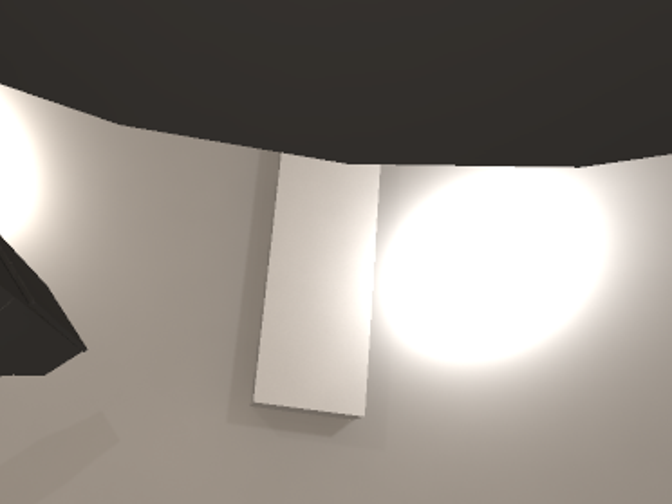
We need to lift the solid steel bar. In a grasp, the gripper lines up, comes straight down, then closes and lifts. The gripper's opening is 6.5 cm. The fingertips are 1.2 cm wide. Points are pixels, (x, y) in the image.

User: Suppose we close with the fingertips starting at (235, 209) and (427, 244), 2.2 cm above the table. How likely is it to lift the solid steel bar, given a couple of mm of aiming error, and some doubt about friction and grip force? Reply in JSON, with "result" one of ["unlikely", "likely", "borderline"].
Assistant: {"result": "unlikely"}
